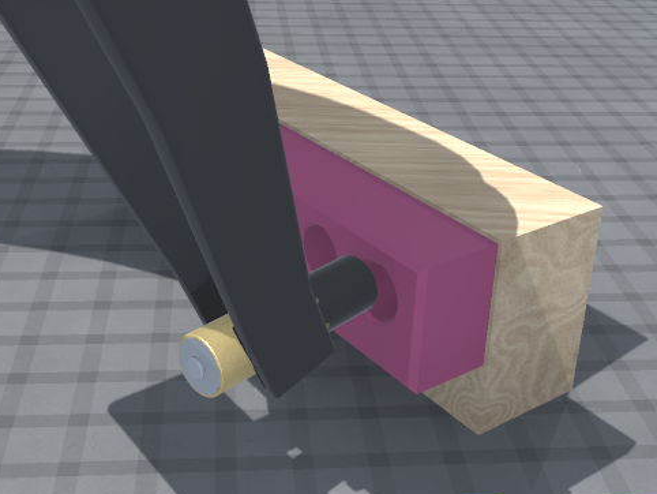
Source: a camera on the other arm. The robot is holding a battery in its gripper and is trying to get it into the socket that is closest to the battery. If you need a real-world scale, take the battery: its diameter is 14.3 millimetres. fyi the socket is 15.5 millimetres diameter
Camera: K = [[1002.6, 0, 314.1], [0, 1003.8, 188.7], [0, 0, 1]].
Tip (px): (355, 282)
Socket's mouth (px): (375, 292)
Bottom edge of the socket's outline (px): (385, 322)
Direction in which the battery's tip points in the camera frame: [0.68, -0.29, 0.67]
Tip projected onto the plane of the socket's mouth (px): (376, 275)

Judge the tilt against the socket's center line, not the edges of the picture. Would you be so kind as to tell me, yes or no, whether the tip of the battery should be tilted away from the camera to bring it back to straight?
No

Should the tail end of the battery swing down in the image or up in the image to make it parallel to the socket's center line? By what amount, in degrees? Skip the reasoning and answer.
Up, 7 degrees

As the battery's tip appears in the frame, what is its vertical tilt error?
Tip tilted up

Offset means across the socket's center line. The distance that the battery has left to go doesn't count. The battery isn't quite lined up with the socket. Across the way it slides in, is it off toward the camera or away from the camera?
toward

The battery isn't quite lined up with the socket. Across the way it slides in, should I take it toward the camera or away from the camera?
away
